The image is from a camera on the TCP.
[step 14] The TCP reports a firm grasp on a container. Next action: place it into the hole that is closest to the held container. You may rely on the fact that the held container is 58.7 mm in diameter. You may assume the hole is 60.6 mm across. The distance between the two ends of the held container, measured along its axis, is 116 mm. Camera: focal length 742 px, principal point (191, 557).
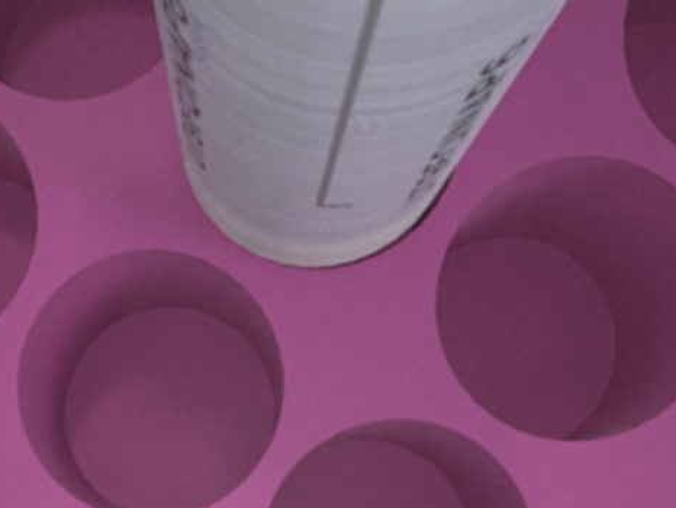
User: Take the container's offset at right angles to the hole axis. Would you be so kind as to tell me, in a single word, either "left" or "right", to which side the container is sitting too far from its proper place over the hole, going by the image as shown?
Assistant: left
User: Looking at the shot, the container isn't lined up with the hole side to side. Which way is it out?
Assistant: Left
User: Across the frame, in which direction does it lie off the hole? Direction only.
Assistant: left
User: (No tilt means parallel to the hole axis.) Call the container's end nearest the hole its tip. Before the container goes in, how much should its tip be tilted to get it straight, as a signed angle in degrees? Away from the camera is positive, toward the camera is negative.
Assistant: -2.6°
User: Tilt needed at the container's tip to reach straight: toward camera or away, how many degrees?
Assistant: Toward, 2.6°
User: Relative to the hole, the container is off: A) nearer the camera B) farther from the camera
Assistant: A
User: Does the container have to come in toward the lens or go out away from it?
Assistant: out
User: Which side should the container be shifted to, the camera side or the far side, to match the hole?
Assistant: The far side, 1 mm.
